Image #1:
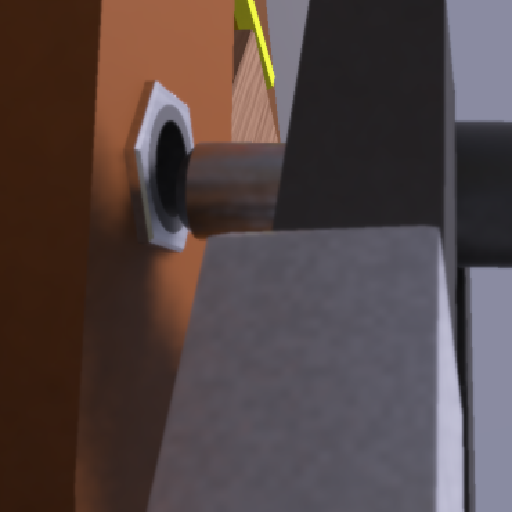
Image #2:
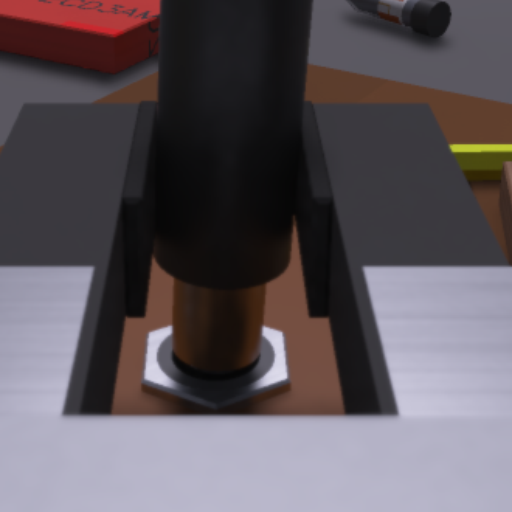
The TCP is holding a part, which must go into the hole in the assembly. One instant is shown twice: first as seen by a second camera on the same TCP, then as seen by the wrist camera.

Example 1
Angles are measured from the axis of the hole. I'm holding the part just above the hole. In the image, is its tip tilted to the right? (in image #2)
No

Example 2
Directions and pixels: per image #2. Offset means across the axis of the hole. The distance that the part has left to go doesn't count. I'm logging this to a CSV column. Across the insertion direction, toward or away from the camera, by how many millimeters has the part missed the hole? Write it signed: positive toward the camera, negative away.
3.3

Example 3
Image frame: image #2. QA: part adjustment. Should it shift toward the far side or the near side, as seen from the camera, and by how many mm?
Far side, 3.3 mm

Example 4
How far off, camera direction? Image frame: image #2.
3.3 mm too close to the camera.

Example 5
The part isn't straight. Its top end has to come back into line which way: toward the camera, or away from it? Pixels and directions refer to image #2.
away

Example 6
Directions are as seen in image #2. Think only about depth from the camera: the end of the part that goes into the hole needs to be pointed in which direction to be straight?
Toward the camera

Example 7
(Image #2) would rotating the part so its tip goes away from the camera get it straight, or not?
no
